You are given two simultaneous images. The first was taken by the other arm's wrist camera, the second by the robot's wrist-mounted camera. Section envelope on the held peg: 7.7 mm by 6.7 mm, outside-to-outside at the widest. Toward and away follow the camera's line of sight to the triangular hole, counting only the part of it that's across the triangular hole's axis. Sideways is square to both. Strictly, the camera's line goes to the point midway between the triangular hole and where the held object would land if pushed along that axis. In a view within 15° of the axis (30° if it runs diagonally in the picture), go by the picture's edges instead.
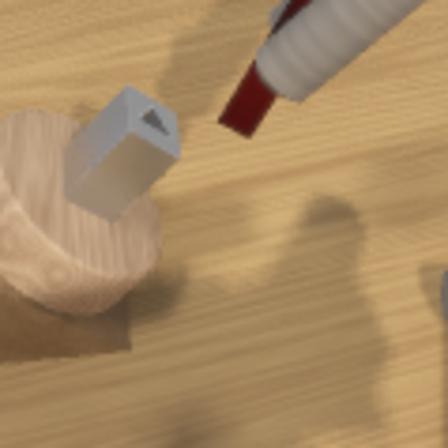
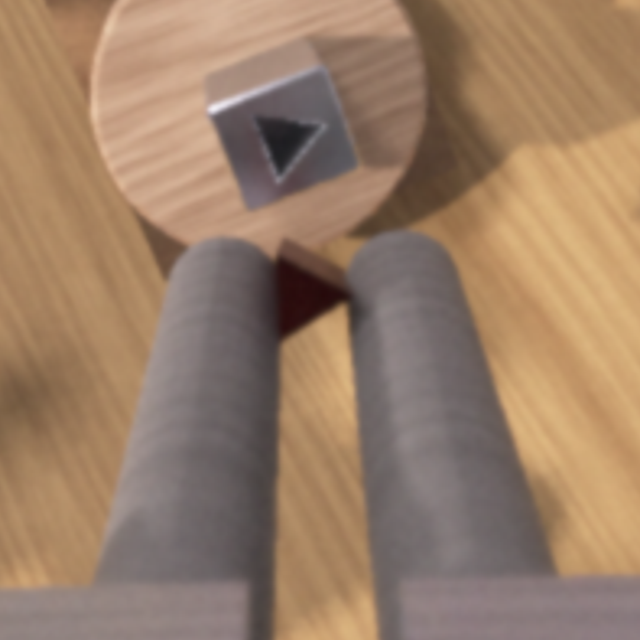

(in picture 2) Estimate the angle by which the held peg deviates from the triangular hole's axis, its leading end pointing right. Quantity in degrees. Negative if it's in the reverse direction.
1

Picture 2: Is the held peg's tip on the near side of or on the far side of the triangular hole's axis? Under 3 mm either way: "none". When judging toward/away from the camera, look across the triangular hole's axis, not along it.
far side

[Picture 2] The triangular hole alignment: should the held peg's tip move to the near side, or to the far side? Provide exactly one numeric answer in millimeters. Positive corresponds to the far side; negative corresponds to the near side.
-12.3

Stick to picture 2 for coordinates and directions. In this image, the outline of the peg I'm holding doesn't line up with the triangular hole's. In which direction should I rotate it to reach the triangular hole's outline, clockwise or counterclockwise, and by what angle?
Counterclockwise, 19°.

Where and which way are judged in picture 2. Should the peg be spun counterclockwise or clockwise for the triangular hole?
Counterclockwise

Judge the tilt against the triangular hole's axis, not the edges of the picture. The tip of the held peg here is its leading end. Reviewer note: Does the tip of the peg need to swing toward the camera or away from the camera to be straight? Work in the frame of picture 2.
The tip needs to swing 16° toward the camera.

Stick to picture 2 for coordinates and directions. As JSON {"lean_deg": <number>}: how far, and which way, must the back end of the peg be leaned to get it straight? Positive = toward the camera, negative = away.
{"lean_deg": -16}
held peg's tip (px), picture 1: [235, 125]
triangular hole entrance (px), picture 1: [154, 120]
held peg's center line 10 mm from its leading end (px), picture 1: [257, 88]
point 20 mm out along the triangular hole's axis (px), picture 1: [220, 55]
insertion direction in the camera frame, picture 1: [-0.66, 0.60, 0.46]
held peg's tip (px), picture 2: [305, 270]
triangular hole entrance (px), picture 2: [285, 140]
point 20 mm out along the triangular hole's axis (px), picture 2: [300, 183]
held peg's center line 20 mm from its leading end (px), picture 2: [304, 282]
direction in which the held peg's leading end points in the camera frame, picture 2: [0.05, 0.00, 1.00]
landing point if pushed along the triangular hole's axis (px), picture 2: [297, 242]
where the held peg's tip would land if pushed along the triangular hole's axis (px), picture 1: [201, 157]

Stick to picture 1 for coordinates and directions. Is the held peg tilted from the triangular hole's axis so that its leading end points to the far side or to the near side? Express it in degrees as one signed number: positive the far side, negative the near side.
8
